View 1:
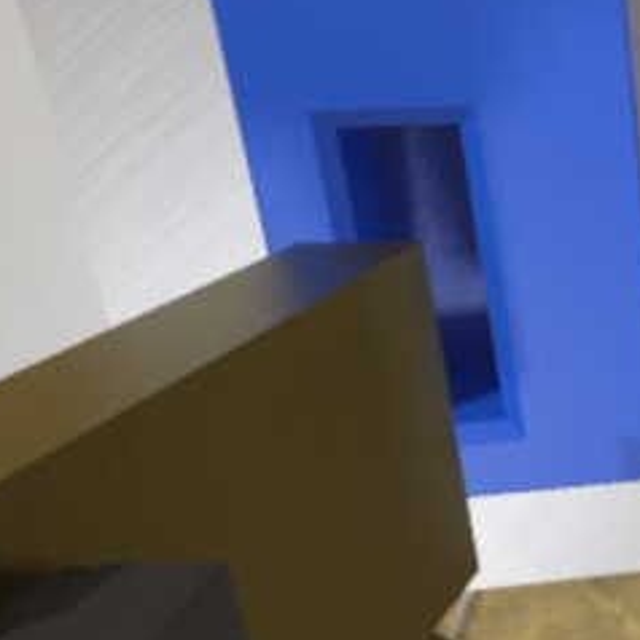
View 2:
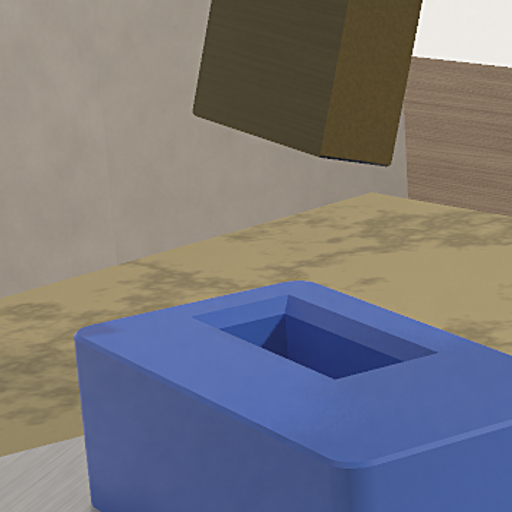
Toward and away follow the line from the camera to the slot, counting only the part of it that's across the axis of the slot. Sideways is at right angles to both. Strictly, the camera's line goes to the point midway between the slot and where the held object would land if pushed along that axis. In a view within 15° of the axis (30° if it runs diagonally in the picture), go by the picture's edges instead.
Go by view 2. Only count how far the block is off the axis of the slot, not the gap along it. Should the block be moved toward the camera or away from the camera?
toward the camera

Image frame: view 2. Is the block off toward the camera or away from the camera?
away from the camera

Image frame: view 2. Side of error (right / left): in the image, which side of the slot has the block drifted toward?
Left

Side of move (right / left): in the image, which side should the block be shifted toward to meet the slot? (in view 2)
Right

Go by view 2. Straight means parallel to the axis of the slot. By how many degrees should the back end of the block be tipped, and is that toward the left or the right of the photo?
14°, toward the left.

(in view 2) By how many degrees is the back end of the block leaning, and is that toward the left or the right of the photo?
14°, toward the right.

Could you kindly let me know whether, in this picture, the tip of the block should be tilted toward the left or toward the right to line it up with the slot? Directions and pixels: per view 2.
The tip should be tilted toward the right.

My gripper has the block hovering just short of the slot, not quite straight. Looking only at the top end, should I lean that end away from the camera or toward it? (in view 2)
Toward the camera.
